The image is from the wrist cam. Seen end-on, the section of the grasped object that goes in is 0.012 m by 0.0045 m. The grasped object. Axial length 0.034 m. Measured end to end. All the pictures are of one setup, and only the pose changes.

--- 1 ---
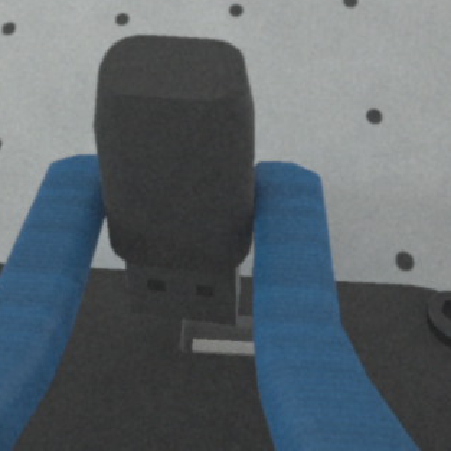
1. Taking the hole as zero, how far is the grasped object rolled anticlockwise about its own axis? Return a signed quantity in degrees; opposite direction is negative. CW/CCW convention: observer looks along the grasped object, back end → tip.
-4
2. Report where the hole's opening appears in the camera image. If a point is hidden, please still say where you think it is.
[234, 334]

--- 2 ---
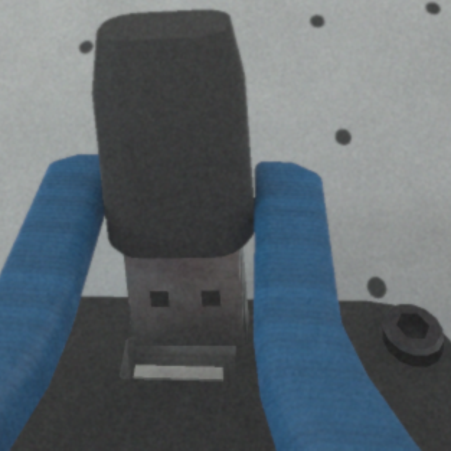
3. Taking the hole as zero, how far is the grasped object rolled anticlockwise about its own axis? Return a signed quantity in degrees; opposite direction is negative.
-1
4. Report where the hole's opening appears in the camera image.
[178, 358]

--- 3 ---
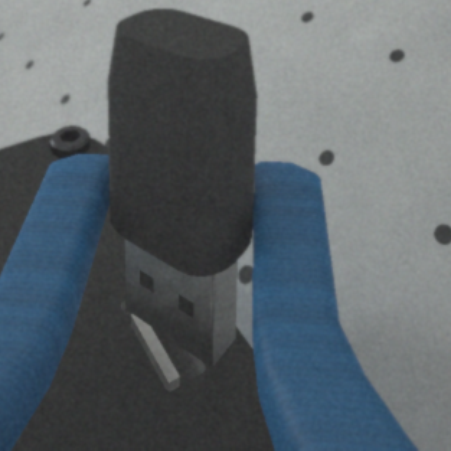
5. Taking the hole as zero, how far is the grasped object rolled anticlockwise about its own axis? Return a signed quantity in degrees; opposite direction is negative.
+22
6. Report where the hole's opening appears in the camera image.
[161, 334]

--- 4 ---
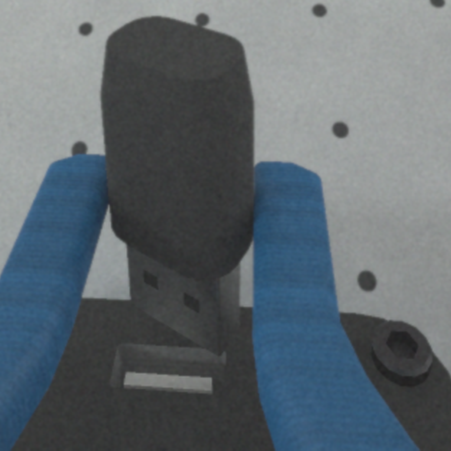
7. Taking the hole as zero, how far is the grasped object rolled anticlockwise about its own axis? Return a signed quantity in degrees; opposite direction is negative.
-28
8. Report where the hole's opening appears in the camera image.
[168, 367]

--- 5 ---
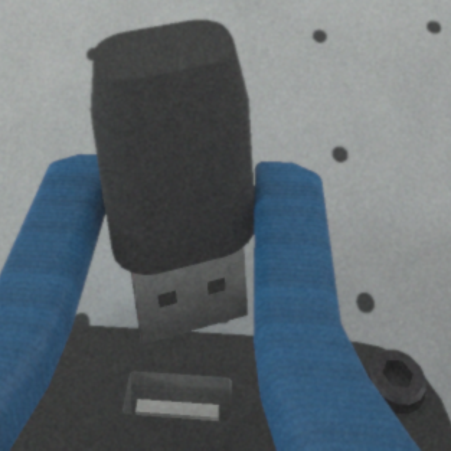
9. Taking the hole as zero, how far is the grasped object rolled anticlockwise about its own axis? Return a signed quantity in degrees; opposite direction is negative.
+18
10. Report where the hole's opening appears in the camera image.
[178, 395]

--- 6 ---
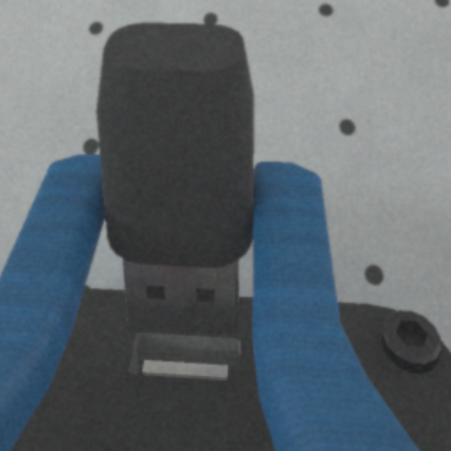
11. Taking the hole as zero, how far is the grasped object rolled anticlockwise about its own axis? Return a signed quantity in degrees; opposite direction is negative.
0
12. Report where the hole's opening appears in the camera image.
[185, 355]

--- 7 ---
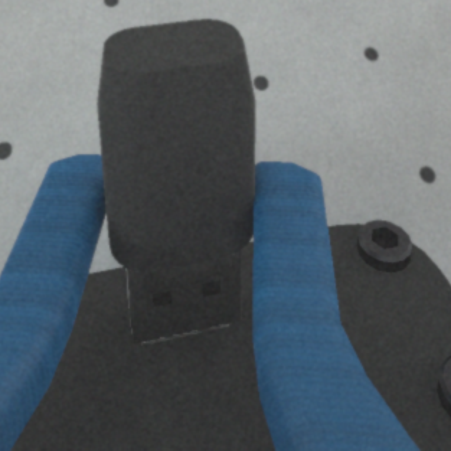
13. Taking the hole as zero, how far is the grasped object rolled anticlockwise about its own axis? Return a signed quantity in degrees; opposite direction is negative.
0
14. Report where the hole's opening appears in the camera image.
[183, 315]

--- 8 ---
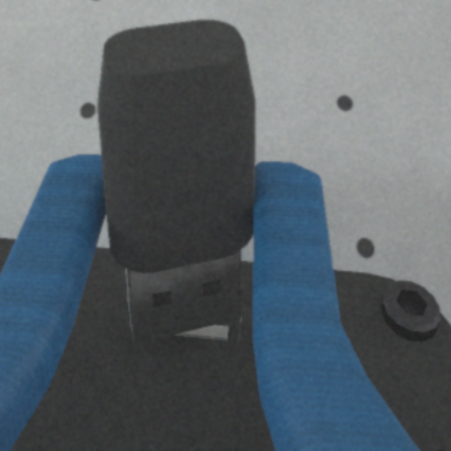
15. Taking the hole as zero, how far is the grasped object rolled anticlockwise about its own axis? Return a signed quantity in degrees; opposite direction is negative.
+18
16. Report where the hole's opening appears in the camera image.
[186, 315]
